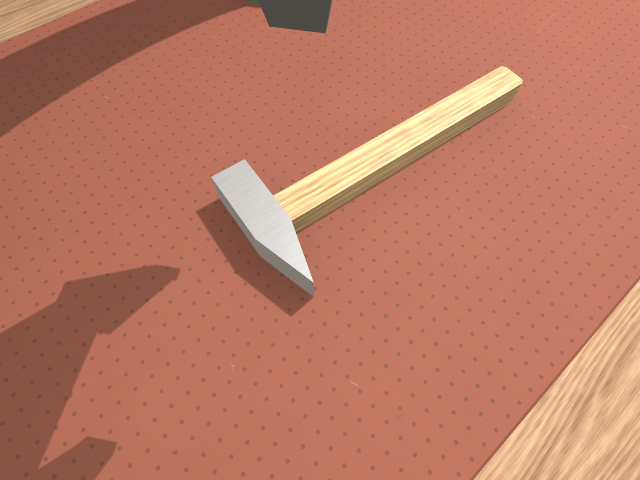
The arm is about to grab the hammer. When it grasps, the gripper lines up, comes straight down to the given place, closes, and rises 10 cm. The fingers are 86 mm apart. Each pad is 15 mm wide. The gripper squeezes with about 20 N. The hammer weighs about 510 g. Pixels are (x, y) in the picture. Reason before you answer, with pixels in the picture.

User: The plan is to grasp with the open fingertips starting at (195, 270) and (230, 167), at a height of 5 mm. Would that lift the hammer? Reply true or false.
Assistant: Way in: clear.
The fingers overlap it by 22 mm from their tips.
They meet a corner or a slope.
That's too steep for friction to hold.
Answer: false
